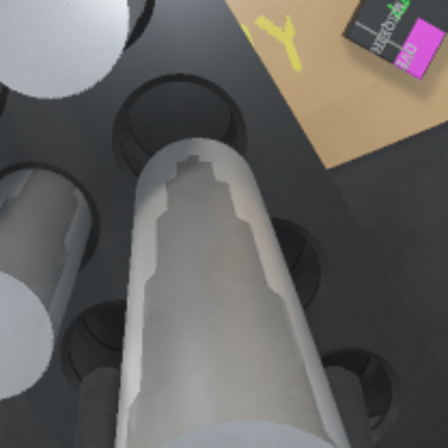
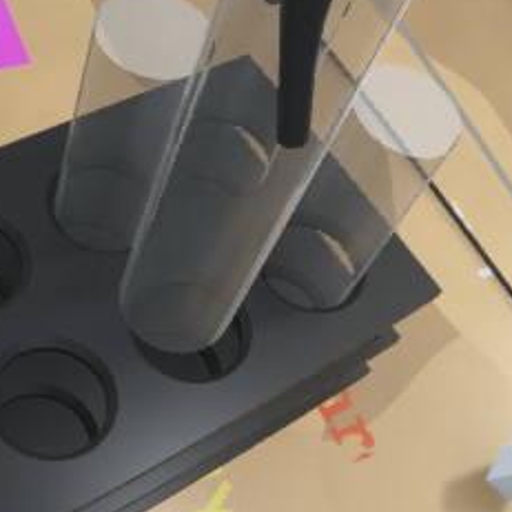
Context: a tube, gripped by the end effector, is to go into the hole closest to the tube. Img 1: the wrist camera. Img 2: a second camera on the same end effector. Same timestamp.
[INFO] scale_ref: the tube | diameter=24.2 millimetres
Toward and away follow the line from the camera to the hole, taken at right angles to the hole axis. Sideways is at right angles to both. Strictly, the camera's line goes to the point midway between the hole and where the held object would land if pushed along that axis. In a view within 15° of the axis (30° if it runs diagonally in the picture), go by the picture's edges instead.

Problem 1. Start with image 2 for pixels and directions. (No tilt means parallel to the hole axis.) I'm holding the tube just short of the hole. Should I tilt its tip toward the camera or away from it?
Toward the camera.

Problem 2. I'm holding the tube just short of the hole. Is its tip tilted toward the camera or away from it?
Away from the camera.

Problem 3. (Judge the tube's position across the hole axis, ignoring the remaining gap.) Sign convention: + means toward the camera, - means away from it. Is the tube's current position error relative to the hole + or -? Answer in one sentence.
The error is +.

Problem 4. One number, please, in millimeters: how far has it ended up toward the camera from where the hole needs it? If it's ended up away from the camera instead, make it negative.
+6.4 mm

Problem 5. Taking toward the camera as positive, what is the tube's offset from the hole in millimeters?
6.4 mm

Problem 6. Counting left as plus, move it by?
-5.3 mm

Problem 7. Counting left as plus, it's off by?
5.3 mm

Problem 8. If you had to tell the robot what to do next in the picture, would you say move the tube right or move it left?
I'd say move it right.
